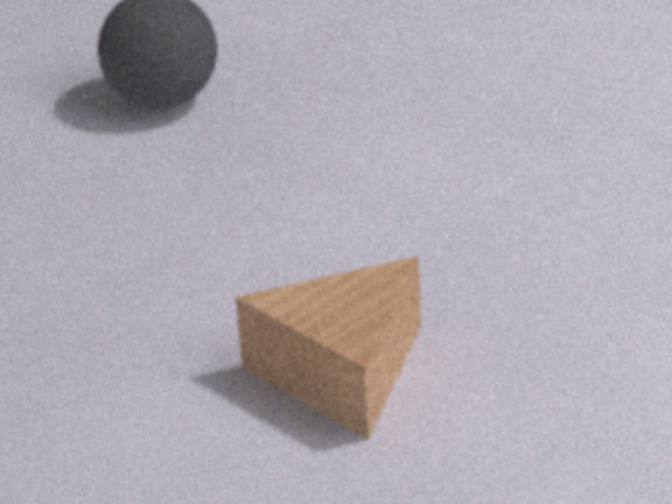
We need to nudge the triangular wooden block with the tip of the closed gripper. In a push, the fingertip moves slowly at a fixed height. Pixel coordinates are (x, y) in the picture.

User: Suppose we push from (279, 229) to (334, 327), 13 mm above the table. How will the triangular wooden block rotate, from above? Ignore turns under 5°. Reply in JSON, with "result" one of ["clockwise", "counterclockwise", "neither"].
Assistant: {"result": "neither"}

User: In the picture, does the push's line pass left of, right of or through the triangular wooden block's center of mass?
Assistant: Through it

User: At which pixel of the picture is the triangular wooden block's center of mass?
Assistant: (342, 341)

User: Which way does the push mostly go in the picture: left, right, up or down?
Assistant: down
